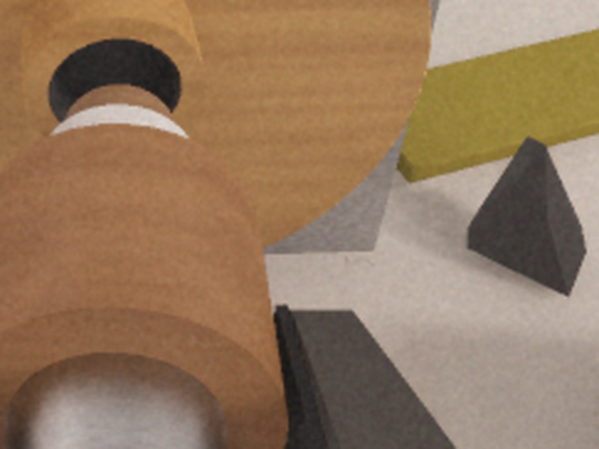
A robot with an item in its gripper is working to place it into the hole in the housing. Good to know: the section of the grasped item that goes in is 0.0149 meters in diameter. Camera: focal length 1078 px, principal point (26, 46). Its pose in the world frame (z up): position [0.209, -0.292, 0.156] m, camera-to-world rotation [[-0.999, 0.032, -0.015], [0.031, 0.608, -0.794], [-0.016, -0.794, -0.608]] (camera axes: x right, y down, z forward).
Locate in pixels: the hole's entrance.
(114, 91)
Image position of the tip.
(119, 128)
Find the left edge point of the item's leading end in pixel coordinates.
(67, 132)
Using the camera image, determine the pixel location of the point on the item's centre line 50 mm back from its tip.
(115, 445)
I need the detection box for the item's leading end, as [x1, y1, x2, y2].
[66, 84, 172, 169]
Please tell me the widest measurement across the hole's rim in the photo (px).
124 px
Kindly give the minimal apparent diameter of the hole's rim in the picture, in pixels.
94 px
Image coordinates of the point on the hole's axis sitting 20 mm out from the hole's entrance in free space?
(130, 196)
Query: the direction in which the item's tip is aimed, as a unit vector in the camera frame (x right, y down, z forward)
[0.08, -0.54, 0.84]
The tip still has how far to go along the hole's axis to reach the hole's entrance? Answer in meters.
0.0053 m
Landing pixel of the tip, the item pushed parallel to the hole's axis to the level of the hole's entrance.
(115, 102)
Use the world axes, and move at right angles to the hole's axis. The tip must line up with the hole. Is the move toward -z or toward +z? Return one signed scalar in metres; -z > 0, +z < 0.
-0.0019
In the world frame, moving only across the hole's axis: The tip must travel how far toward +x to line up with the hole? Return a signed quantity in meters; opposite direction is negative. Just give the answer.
0.0001
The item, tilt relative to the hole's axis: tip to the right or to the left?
Right
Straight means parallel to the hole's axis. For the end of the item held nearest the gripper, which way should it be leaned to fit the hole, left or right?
right
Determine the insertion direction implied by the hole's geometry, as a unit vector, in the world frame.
[0.00, -1.00, 0.00]
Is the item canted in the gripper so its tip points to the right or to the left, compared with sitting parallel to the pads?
Right
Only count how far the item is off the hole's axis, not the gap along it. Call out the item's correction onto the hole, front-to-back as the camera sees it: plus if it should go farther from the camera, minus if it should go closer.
-1.9 mm
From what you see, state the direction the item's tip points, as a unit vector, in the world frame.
[-0.11, -0.99, -0.08]
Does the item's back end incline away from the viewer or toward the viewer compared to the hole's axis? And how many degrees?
Toward, 6°
